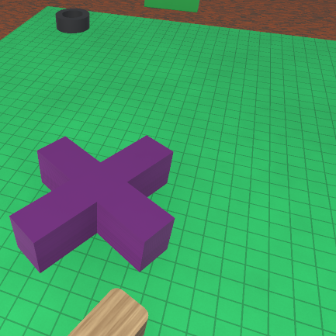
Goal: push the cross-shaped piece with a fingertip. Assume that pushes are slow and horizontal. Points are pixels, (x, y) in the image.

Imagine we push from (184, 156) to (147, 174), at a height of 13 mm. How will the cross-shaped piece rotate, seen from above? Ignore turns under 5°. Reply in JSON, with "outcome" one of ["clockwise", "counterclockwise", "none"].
{"outcome": "none"}
